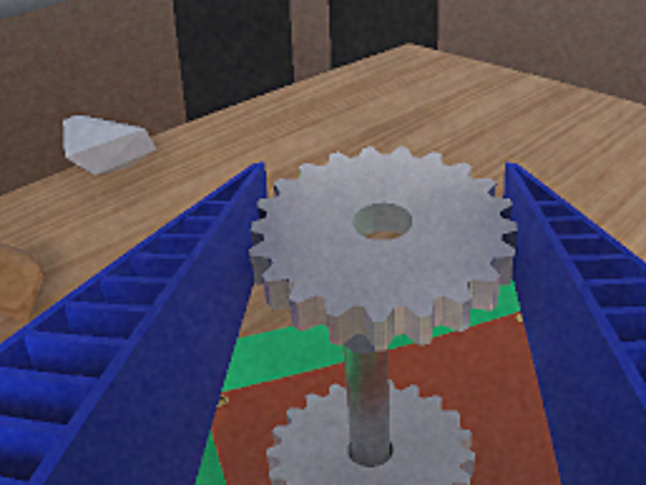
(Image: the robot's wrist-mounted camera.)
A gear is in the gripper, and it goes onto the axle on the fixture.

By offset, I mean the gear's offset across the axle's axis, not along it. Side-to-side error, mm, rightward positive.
4.6 mm
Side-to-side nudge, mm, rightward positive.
-4.6 mm
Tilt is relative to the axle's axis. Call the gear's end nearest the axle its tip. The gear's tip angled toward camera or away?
away
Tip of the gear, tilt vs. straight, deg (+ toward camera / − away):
-7.8°
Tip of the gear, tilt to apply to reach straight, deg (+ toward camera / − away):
7.8°
